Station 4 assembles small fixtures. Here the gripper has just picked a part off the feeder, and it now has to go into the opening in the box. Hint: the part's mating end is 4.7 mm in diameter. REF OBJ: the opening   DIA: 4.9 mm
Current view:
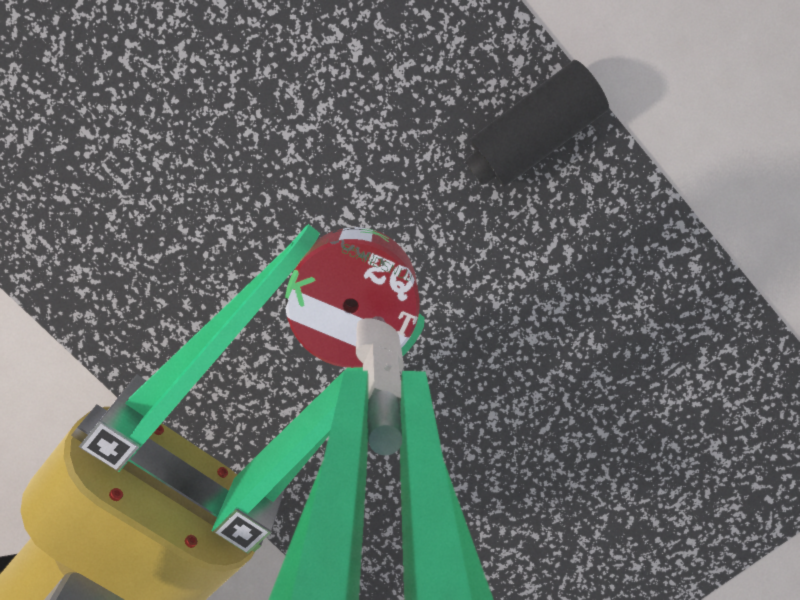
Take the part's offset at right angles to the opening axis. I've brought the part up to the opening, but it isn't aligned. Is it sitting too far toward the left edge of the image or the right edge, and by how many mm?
The right edge, 9 mm
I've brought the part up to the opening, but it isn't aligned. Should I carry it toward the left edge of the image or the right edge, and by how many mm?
The left edge, 9 mm
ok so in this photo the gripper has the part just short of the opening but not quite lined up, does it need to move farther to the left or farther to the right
farther to the left
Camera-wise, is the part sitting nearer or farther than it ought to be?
farther
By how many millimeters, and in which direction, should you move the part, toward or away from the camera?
2 mm toward the camera
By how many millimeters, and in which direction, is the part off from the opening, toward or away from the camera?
2 mm away from the camera
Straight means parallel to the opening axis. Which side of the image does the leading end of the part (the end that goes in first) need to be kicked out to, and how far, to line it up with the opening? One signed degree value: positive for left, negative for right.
-2°
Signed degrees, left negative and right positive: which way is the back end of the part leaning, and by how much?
+2°
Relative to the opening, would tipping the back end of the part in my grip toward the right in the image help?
No
